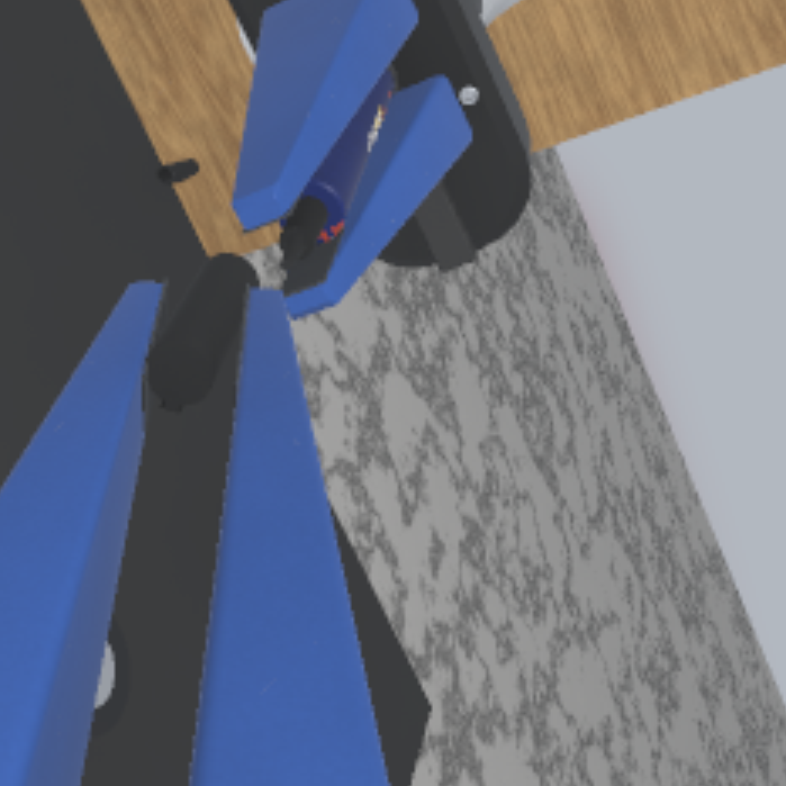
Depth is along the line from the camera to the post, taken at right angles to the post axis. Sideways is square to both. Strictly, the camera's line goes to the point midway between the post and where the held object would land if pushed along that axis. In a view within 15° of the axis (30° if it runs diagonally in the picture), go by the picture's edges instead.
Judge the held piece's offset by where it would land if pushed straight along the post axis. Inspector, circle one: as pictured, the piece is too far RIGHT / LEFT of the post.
Left
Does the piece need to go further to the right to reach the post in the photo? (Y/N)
Y
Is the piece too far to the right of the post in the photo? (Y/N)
N
